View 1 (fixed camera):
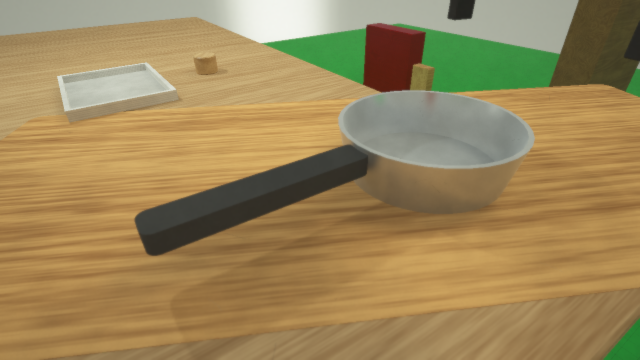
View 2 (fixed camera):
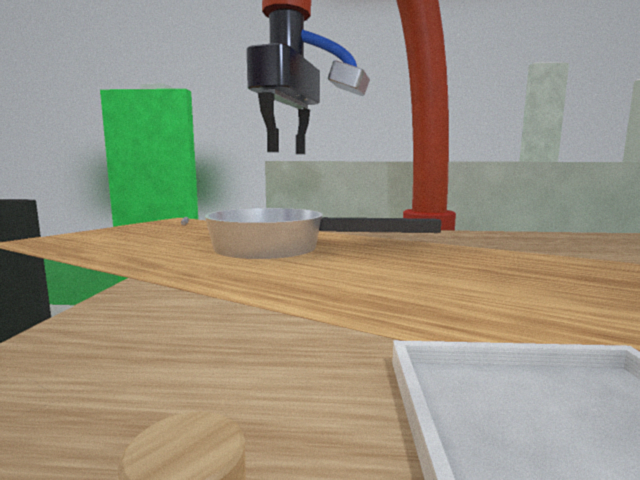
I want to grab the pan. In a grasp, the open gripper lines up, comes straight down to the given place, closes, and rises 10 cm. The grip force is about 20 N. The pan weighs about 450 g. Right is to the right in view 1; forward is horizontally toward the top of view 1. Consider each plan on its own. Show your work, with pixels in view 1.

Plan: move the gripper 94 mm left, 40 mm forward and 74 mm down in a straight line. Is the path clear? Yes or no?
Path of the gripper's tip: (530, 33) to (331, 138)
Height above the table: 114 mm to 39 mm
Nothing is in the way.
Answer: Yes

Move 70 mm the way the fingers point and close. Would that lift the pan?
Open fingertips: (442, 128) and (565, 204)
Their height above the table: 44 mm
Way in: clear.
Between the pads: nothing. They close 3 mm short of it.
Answer: No.

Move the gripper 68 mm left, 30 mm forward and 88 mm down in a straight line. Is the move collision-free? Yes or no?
Path of the gripper's tip: (530, 33) to (370, 161)
Height above the table: 114 mm to 26 mm
After 100 mm, a finger hits the pan at (343, 120).
Answer: No
